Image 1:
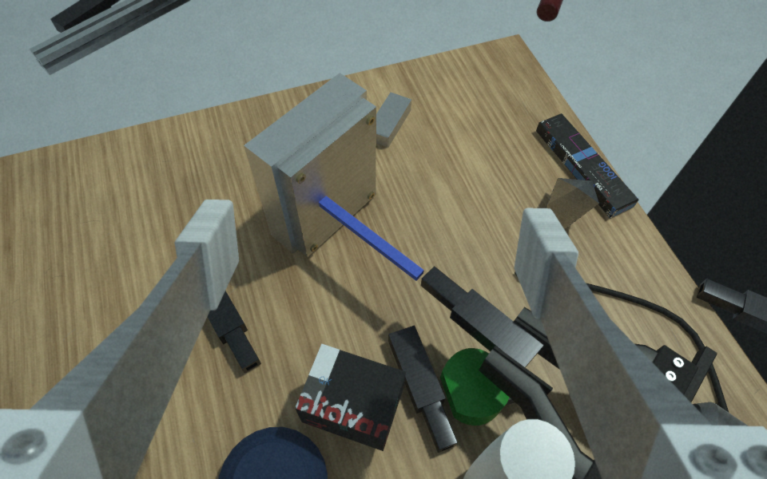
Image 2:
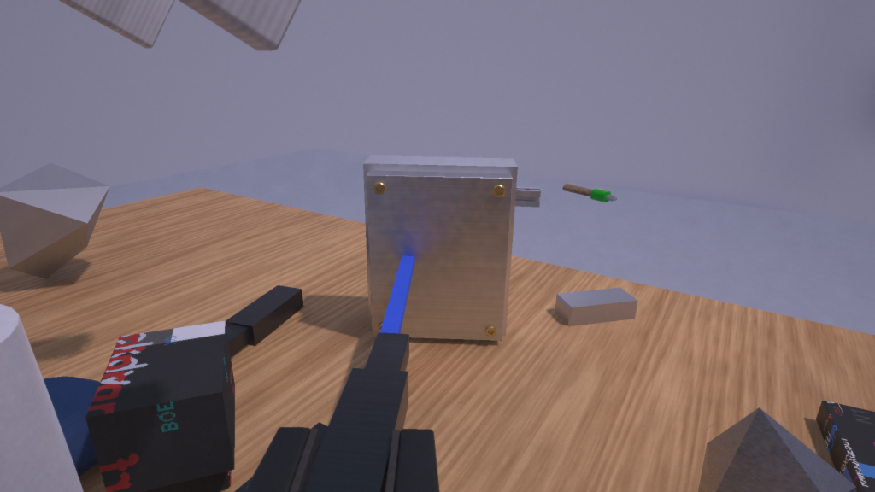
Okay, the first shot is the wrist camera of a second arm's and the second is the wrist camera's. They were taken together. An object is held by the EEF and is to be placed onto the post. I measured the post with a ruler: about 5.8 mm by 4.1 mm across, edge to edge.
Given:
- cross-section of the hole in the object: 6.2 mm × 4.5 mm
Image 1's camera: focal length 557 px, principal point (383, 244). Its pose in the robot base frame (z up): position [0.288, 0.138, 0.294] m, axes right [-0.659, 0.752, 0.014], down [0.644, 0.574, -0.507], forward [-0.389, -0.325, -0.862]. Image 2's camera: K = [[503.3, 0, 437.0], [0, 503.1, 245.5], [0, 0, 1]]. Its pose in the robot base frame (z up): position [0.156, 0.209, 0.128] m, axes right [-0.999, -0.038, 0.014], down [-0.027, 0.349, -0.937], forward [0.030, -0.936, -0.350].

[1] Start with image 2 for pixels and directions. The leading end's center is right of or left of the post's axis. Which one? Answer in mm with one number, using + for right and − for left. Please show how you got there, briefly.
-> Leading end at (393, 344), post at (388, 341)
Gap along the axis ≈ 3.0 mm
Pushed straight on, it lands at (394, 339)
Its miss has a component of 5.8 px right
Scale that way ≈ 3.12 px/mm
Offset = 5.8 / 3.12 = 1.9 mm
Answer: 1.9
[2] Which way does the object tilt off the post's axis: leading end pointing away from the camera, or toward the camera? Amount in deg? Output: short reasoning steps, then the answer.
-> If it were straight, the object would be seen about 32° from end-on
It's seen about 32° from end-on
Its back end leans 32 - 32 = 0°
Answer: 0°
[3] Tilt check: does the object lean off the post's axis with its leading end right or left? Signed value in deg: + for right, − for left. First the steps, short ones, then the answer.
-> Leading end at (393, 344)
50 mm back along its center line: (357, 462)
If it were straight, that would be at (366, 464)
The difference has a component of 9.7 px left
At about 4.52 px/mm, that's 9.7 / 4.52 = 2.1 mm
Its back end leans asin(2.1 / 50) = 2° that way, so its leading end points right
Answer: 2
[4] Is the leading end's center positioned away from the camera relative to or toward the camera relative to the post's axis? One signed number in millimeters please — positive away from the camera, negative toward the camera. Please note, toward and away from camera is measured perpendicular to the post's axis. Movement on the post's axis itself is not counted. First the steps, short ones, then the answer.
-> Image 2: leading end at (393, 344), post at (388, 341)
Image 1: leading end at (427, 275), post at (420, 275)
Let g be the gap along the axis, d the offset away from image 2's camera, and s the offset to the right in image 2
s ≈ 1.9 mm
In image 2 it looks 0.6 mm out along the axis: 0.53 g + 0.85 d - 0.01 s = 0.6
In image 1 it looks 2.9 mm out along the axis: 0.97 g + 0.19 d + 0.14 s = 2.9
Solving: g = 2.9 mm, d = -1.1 mm
Answer: -1.1
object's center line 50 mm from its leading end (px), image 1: (506, 340)
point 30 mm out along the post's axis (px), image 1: (467, 311)
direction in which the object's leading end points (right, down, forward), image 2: [0.08, -0.34, 0.94]
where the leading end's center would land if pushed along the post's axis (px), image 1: (422, 272)
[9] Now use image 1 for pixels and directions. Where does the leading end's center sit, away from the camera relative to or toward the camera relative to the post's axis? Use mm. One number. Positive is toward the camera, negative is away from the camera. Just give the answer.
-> -0.2
